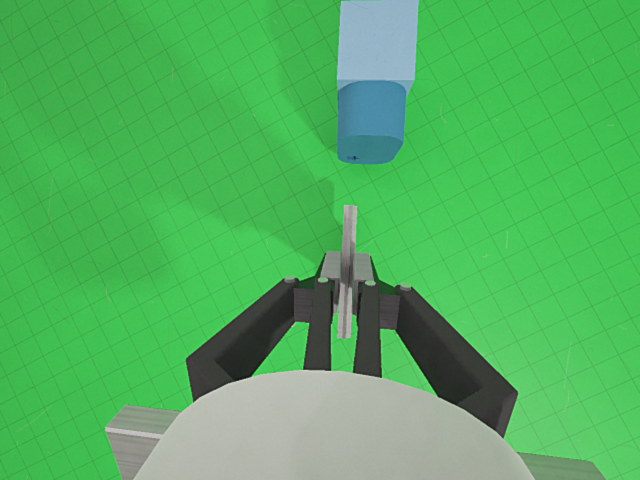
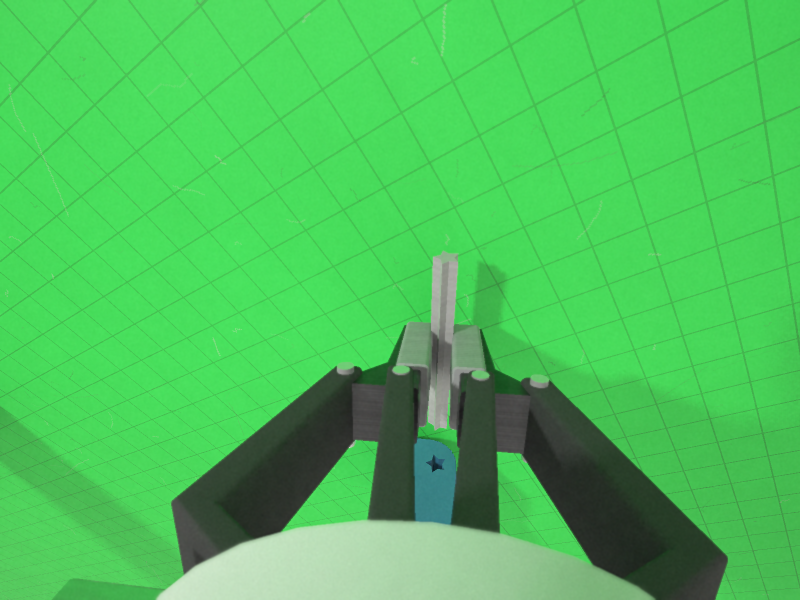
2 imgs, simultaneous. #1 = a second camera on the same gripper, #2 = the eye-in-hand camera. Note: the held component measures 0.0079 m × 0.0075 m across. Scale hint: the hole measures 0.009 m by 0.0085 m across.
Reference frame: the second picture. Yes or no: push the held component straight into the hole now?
Yes. It's lined up and straight, so push it straight in.
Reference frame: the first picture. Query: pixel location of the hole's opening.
(352, 158)
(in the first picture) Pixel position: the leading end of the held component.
(350, 205)
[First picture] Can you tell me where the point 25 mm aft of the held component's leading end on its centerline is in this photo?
(347, 248)
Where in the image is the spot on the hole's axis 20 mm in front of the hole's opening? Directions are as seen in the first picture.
(350, 192)
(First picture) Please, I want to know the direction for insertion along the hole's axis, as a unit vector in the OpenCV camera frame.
[0.05, -1.00, 0.00]
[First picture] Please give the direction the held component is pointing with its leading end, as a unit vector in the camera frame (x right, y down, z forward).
[0.05, -1.00, 0.00]
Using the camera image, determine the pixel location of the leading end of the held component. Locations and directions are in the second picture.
(438, 422)
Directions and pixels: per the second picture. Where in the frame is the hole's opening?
(436, 463)
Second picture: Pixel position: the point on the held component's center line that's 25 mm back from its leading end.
(440, 379)
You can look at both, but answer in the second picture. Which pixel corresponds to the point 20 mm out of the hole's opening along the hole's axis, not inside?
(437, 435)
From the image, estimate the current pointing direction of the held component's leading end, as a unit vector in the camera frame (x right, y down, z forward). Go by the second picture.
[0.02, 0.81, 0.59]
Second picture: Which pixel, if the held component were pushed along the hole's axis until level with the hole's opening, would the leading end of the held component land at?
(436, 463)
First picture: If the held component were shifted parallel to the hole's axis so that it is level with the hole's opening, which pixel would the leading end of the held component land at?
(352, 158)
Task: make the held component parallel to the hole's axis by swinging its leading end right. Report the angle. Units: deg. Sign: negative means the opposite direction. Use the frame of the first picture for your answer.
0
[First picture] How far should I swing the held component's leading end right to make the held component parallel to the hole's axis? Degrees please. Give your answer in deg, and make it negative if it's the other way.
0
